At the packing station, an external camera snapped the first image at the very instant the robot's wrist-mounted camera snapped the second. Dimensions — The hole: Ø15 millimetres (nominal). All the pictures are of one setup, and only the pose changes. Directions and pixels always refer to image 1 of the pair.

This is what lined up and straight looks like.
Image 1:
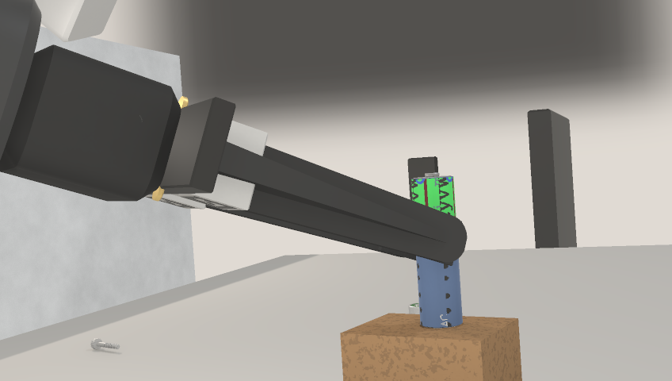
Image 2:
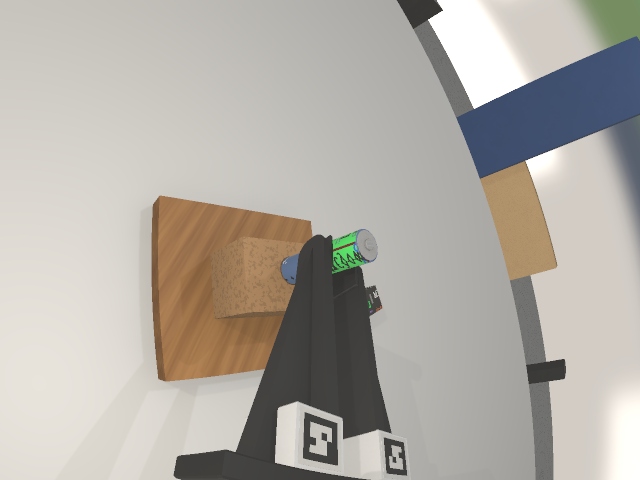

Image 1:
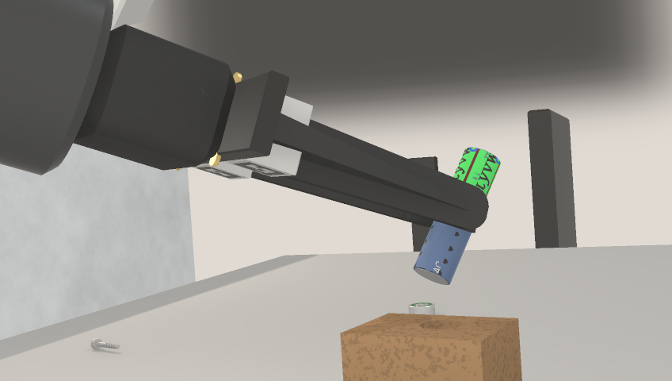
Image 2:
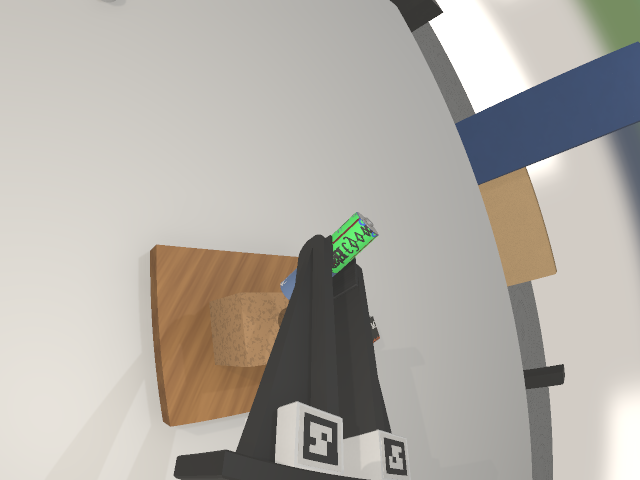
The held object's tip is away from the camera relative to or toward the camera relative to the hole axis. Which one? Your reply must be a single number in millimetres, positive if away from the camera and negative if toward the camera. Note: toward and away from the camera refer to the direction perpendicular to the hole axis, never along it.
15.0
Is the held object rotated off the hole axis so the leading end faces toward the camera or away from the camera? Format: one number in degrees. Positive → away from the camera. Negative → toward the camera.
-22

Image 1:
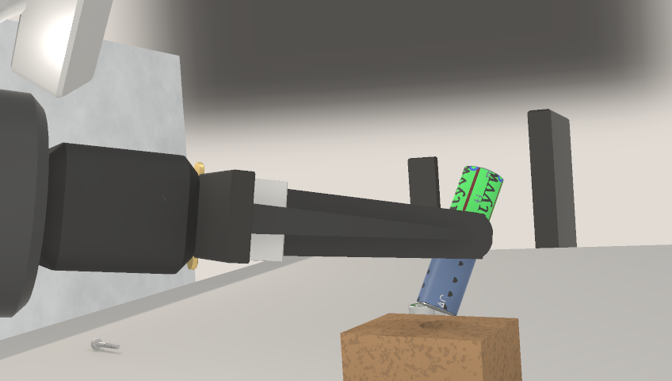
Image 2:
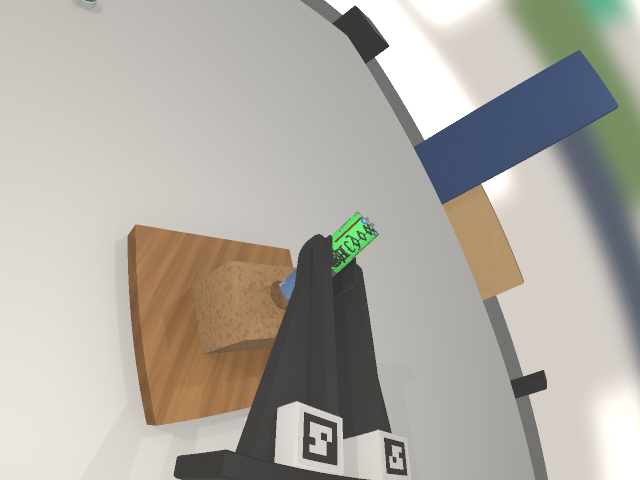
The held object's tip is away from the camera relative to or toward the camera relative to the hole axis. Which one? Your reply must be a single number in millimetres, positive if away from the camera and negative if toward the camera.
-1.4
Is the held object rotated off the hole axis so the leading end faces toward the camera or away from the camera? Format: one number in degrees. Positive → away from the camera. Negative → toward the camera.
-15

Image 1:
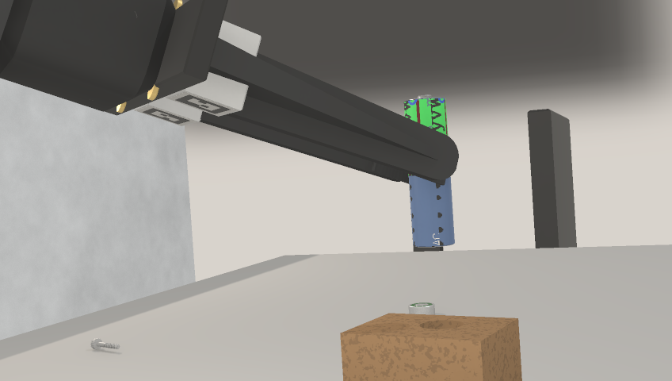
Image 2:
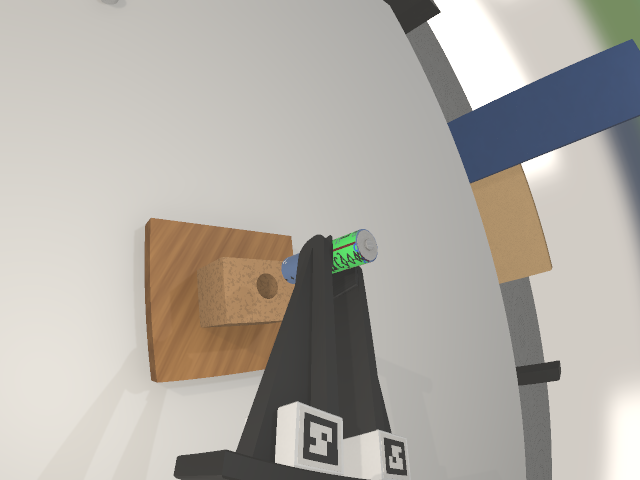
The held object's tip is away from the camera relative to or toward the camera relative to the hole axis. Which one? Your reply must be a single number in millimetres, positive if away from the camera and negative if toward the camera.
4.1
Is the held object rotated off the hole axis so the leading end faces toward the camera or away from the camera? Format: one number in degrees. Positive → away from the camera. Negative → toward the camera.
0

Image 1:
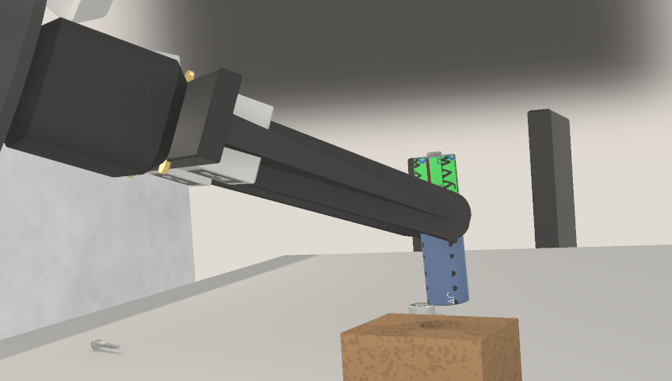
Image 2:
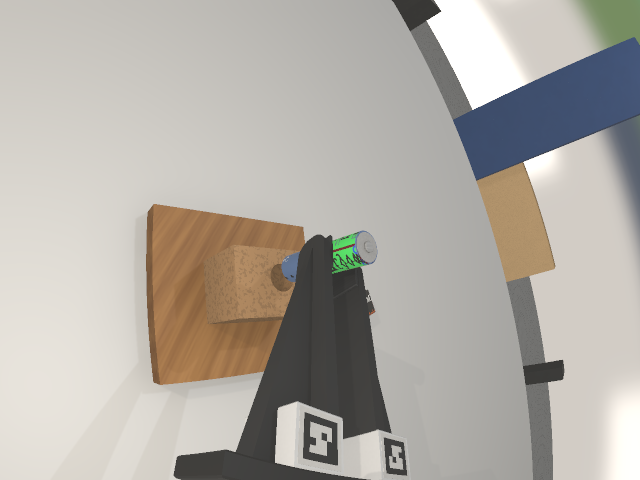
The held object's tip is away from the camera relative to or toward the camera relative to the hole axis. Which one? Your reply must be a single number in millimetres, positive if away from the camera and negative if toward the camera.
2.4
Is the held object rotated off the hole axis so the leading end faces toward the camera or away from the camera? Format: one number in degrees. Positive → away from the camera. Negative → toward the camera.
2

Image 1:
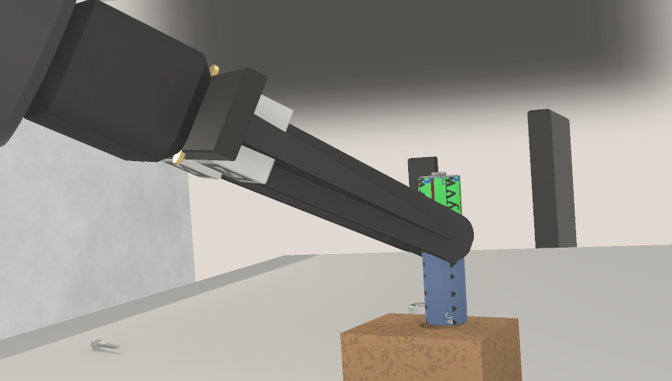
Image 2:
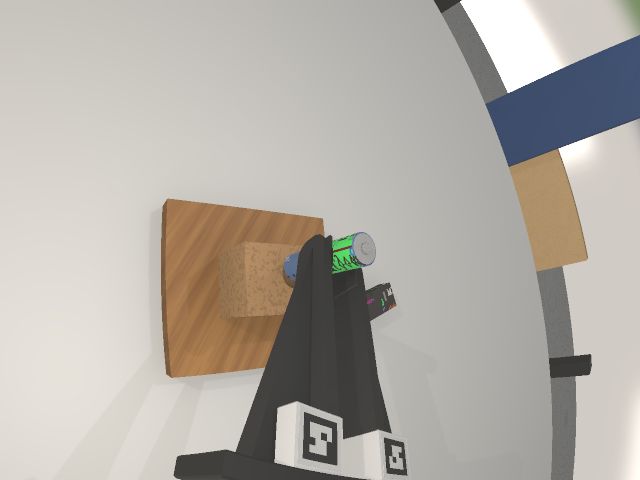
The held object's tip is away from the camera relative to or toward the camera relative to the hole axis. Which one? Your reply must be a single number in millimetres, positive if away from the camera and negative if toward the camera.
3.1
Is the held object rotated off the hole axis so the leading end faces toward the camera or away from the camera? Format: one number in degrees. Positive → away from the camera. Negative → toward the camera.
1
